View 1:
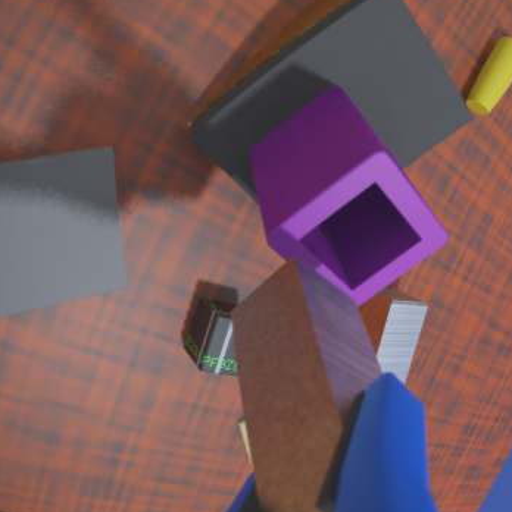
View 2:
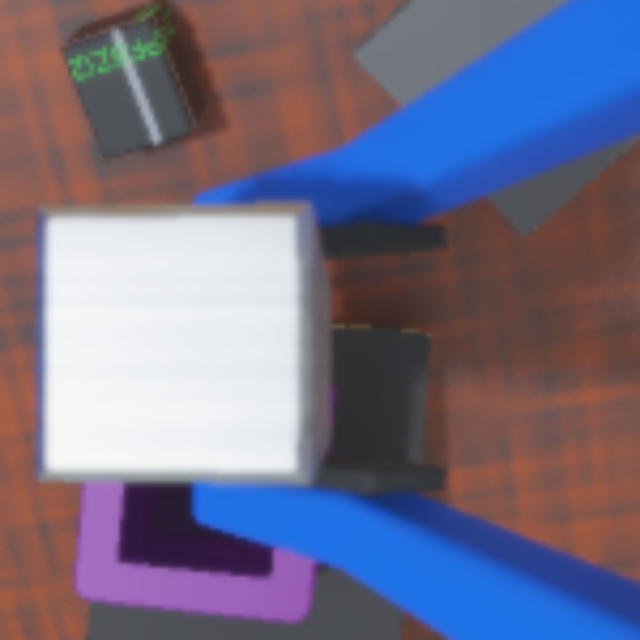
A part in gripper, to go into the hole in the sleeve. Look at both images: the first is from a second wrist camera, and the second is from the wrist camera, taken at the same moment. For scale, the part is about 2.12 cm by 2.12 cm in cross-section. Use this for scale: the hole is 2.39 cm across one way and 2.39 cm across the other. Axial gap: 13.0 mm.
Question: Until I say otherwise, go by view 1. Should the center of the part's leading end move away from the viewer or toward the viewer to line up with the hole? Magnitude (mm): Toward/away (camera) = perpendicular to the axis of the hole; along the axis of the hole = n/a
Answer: Toward, 0.4 mm
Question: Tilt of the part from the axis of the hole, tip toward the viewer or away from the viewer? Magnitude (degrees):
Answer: Toward, 1 deg
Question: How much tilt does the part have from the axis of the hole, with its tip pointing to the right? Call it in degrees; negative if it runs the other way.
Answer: 1
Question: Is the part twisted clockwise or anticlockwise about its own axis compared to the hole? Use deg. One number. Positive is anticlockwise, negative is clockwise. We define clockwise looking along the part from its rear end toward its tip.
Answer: 5
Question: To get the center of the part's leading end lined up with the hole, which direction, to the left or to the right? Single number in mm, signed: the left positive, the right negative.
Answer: -21.5
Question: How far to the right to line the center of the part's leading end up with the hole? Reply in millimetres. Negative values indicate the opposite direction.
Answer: 21.5
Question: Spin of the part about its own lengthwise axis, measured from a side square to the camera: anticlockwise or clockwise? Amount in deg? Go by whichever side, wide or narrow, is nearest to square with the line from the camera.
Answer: Anticlockwise, 35 deg
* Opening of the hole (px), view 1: (362, 239)
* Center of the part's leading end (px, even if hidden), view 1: (292, 302)
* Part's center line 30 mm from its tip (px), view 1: (318, 402)
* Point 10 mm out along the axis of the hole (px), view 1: (373, 262)
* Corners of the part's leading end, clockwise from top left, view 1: (237, 307), (293, 257), (347, 297), (292, 341)
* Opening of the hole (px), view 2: (200, 493)
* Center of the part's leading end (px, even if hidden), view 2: (256, 365)
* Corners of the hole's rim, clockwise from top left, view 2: (130, 407), (286, 422), (271, 579), (116, 562)
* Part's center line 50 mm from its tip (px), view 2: (228, 357)
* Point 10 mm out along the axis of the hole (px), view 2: (194, 499)
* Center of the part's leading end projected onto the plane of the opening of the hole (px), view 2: (261, 364)
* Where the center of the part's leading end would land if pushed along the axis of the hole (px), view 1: (284, 269)
